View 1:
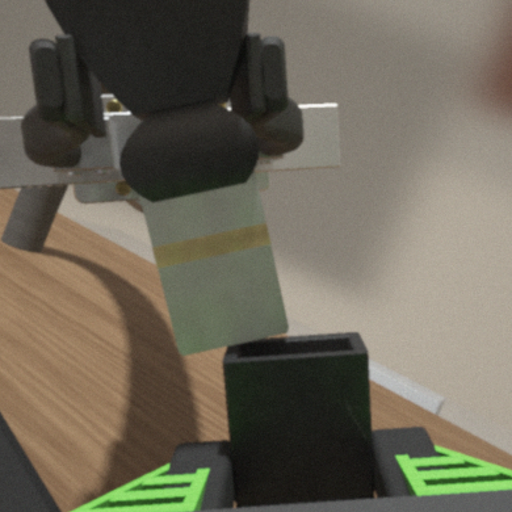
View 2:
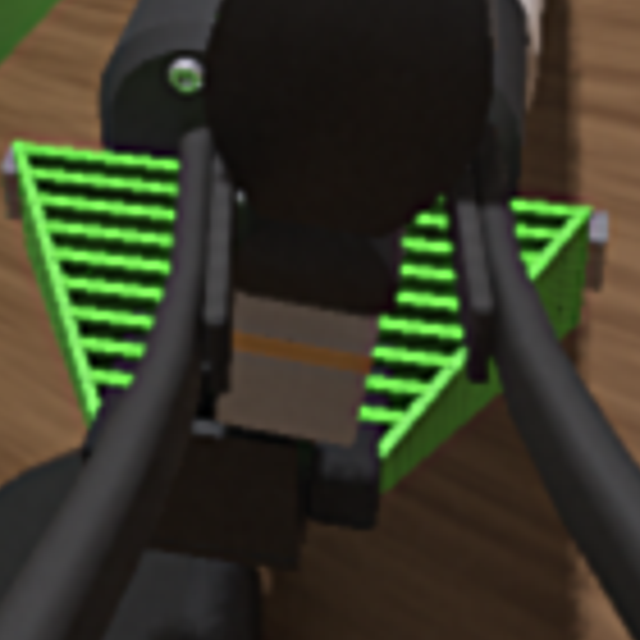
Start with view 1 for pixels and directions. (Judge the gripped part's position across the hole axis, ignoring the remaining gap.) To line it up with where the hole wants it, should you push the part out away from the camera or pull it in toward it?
Pull in
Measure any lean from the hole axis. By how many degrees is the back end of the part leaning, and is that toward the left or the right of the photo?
8°, toward the left.
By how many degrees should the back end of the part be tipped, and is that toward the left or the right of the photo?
8°, toward the right.
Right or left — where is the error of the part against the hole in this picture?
Left
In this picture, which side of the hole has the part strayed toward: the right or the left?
It has strayed toward the left.
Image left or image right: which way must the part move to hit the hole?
Image right
